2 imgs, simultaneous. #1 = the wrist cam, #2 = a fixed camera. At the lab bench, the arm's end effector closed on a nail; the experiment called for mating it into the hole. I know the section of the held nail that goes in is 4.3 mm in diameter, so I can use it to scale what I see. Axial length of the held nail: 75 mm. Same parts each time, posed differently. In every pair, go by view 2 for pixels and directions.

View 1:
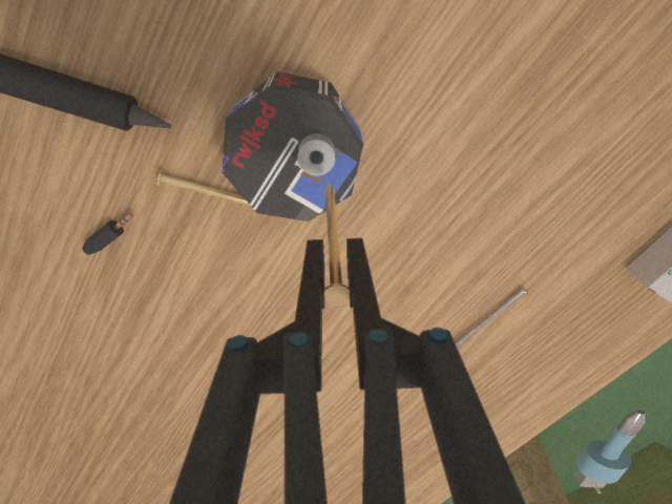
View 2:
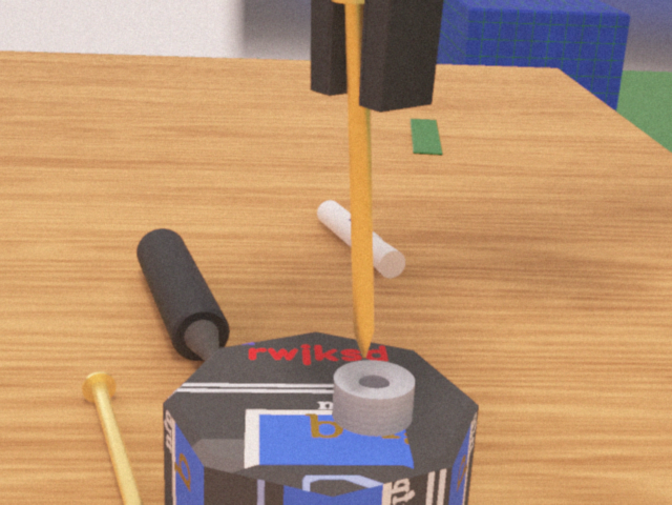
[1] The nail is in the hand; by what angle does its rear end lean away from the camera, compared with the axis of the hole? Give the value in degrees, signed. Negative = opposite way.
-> -5
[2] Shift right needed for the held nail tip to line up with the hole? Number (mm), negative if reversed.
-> 2
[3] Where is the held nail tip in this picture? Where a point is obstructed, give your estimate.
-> [364, 357]
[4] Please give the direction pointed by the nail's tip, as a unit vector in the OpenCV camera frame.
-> [0.03, 0.89, 0.45]

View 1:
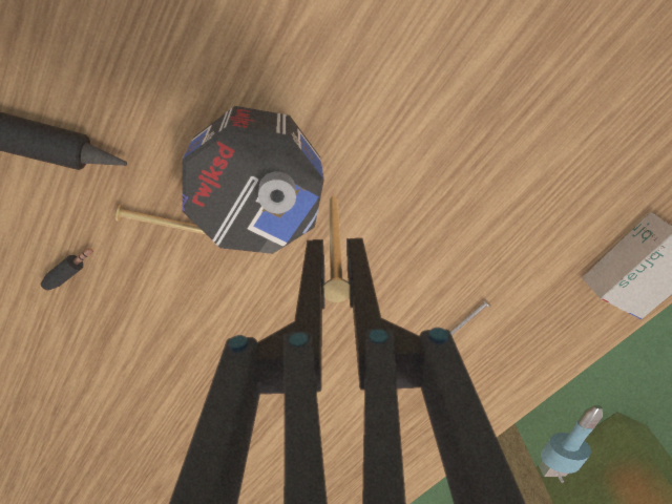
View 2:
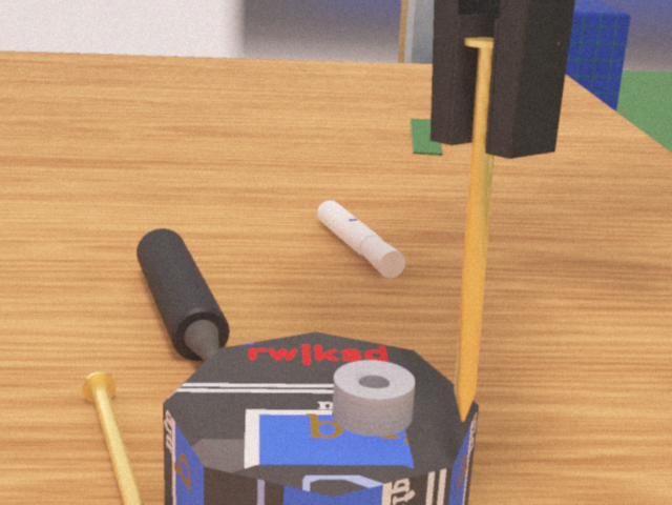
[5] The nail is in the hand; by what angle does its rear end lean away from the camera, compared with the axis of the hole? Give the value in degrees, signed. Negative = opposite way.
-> 4
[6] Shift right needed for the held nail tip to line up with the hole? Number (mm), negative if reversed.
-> -19
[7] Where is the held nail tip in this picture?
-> [462, 420]
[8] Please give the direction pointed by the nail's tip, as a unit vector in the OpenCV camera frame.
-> [-0.03, 0.96, 0.29]
